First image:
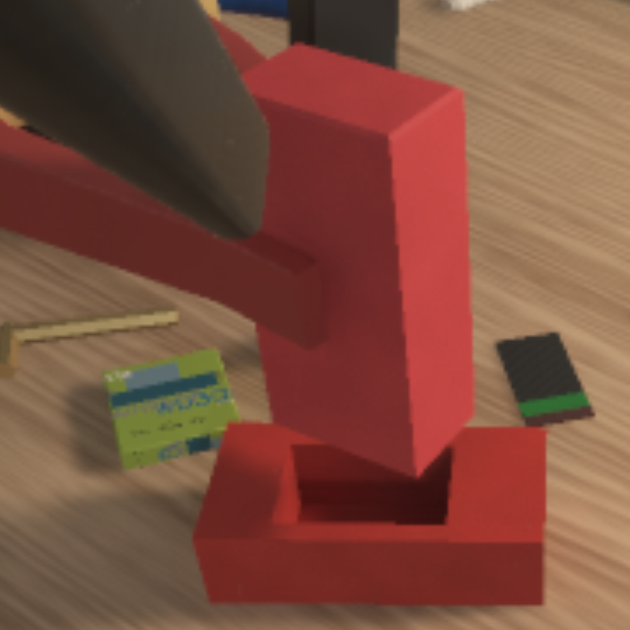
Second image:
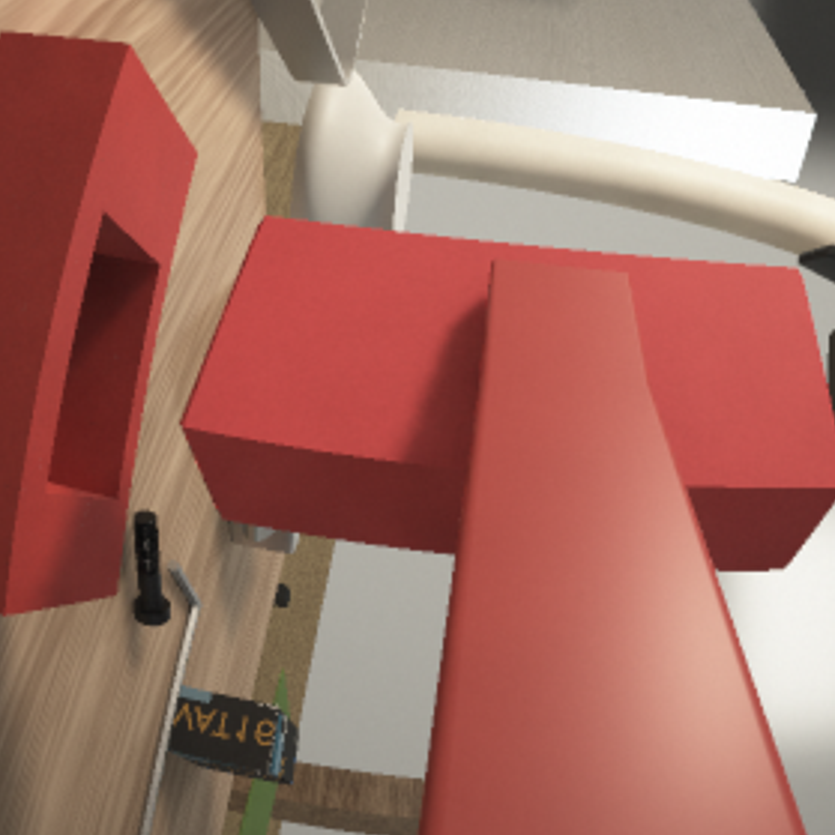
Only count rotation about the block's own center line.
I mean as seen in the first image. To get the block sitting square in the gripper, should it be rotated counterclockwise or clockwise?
Clockwise

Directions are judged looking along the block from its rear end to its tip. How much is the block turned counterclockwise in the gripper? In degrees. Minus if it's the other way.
13

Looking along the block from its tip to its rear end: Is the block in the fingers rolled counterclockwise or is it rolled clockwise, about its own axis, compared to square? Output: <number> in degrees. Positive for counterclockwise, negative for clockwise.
-13
